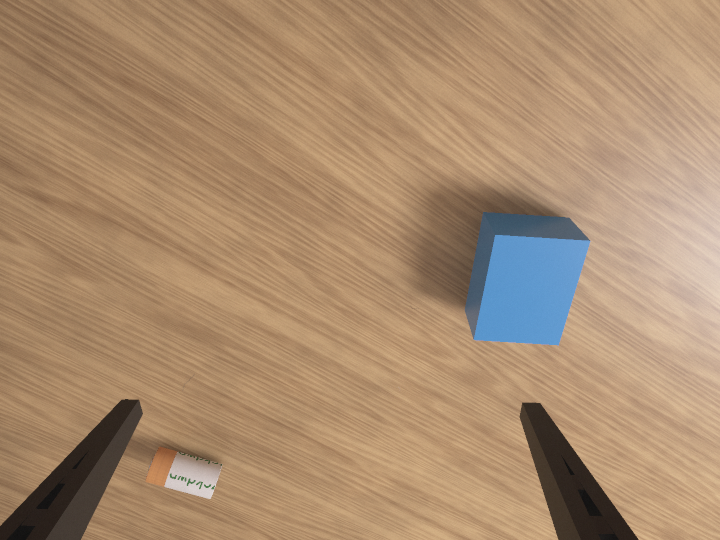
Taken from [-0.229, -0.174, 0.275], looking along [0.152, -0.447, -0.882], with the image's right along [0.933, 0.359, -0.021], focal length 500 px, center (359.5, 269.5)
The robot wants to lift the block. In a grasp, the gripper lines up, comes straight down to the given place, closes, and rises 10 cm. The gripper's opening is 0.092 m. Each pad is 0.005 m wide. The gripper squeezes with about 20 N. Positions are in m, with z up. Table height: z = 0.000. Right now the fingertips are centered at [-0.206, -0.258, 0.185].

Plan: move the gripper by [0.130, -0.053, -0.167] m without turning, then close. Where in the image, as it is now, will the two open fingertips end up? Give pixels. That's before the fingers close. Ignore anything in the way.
[443, 333] and [591, 334]

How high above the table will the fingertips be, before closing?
0.017 m

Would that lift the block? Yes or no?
No

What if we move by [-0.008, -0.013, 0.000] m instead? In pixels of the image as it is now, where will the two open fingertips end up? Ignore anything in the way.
[100, 431] and [466, 435]

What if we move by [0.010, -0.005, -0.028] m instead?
[209, 361] and [517, 363]
